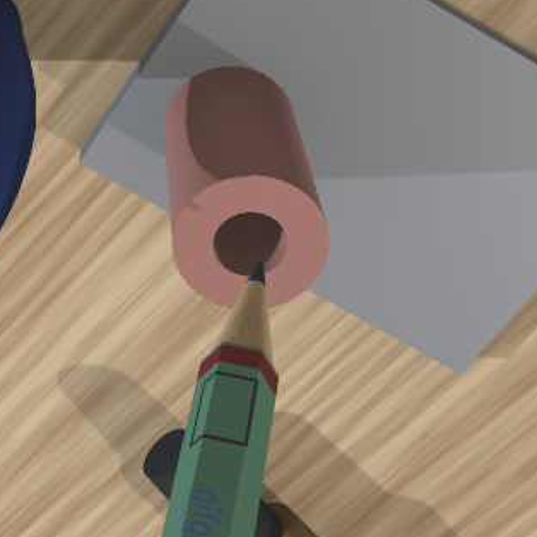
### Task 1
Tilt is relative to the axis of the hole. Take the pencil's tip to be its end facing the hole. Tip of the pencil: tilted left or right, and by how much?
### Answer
Right by 14°
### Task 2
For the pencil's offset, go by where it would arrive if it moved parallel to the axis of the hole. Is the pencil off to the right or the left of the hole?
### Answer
It's off to the right.
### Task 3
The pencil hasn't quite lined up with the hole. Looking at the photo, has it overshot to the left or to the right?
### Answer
It has overshot to the right.
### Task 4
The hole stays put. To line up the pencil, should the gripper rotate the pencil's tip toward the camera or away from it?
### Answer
Rotate the tip 9° away from the camera.
